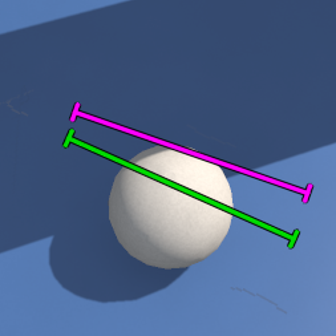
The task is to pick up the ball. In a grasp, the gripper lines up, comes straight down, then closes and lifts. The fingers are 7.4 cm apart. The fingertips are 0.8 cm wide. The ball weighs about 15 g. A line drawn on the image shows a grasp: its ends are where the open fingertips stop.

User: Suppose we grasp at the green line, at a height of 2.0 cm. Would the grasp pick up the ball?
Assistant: Yes.
